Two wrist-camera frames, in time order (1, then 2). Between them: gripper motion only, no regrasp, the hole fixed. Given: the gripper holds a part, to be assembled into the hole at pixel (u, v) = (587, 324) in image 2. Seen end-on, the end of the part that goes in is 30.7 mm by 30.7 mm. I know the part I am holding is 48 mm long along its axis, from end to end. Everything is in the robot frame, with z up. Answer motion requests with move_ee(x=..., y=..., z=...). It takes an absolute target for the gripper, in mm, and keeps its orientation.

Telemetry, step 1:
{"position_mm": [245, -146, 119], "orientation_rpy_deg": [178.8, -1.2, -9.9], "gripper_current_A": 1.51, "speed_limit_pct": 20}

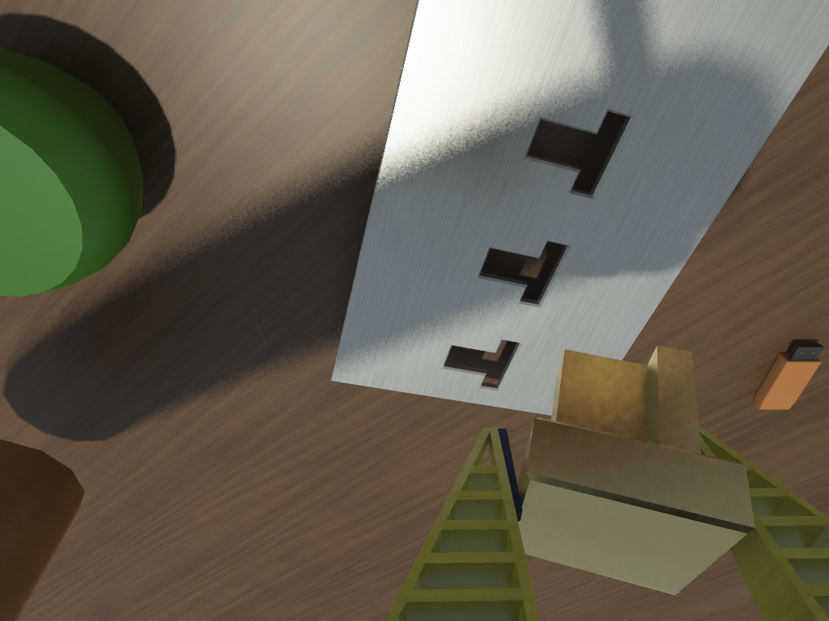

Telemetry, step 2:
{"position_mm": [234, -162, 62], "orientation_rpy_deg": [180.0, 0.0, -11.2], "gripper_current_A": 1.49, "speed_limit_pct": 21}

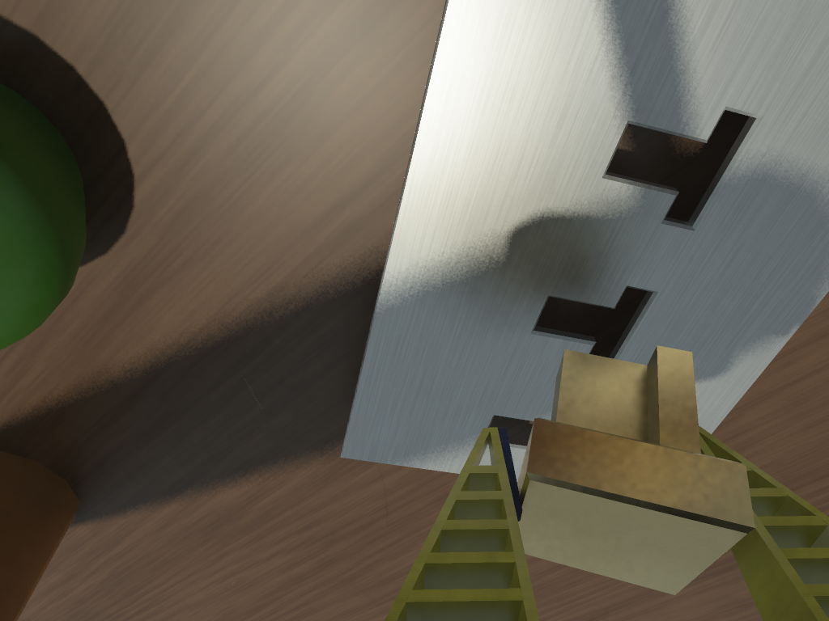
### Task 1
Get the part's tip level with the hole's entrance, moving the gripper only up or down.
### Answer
move_ee(x=234, y=-162, z=38)
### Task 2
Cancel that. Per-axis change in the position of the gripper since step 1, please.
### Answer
[-11, -16, -57]
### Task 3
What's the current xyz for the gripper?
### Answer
[234, -162, 62]
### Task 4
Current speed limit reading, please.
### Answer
21%
